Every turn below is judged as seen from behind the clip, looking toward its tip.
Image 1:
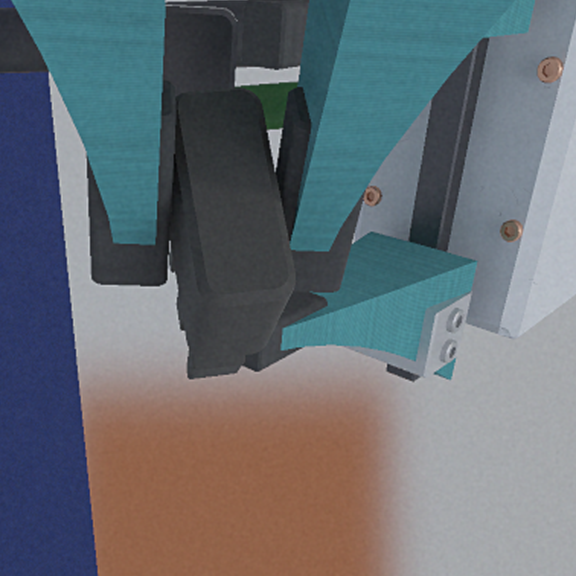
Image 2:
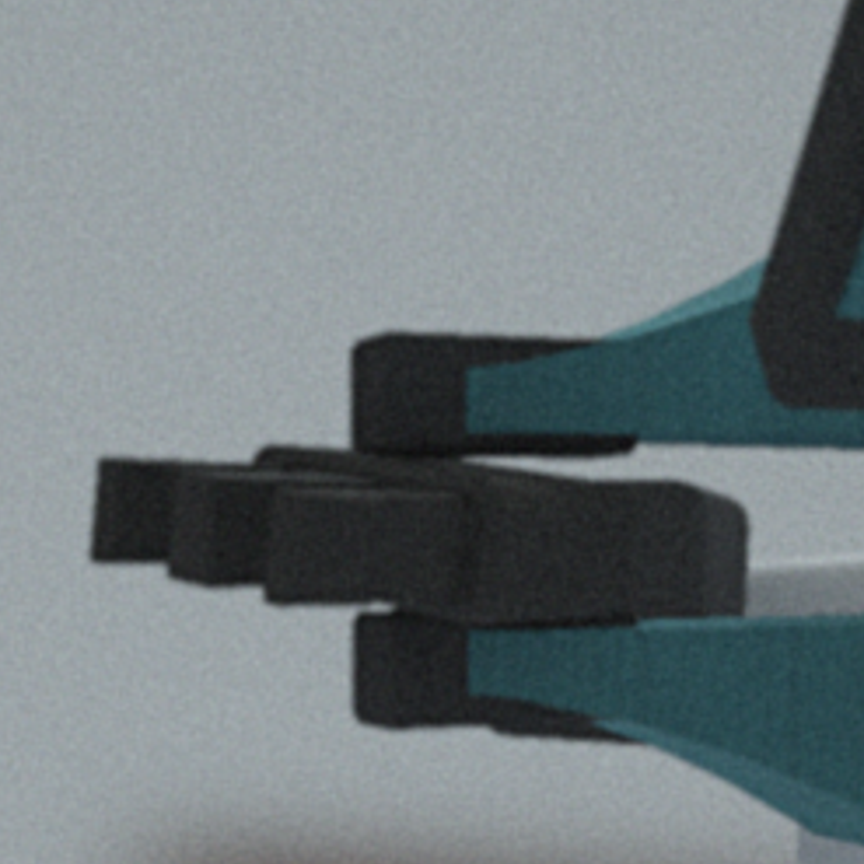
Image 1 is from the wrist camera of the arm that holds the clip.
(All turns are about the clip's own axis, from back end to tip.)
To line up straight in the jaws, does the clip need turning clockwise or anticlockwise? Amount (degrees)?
9 deg clockwise
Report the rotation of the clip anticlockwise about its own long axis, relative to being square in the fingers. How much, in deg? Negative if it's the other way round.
9
